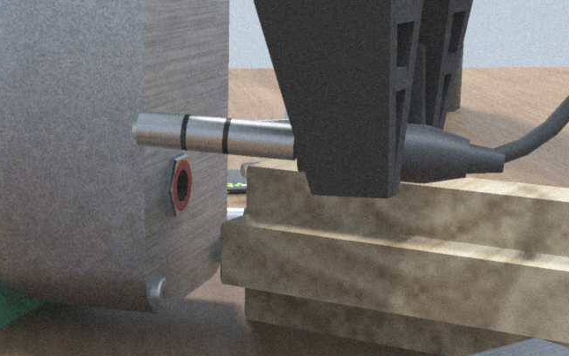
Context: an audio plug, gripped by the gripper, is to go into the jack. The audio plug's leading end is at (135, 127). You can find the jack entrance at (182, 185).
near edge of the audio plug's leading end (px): (132, 127)
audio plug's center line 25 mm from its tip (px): (273, 140)
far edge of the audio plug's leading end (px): (138, 128)
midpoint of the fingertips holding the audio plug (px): (374, 183)
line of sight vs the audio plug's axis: 76 degrees
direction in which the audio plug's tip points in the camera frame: [-0.97, -0.11, 0.20]
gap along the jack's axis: 0.0030 m
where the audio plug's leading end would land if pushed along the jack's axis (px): (120, 126)
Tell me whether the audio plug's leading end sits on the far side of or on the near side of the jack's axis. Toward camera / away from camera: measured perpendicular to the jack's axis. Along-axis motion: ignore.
near side
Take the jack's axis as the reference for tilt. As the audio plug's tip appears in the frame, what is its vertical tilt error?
Tip tilted up
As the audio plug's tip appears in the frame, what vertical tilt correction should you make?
Tip tilted down
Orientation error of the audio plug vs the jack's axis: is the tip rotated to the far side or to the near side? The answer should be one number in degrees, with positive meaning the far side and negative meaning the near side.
-8
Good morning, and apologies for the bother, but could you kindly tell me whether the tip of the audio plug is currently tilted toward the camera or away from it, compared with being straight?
Toward
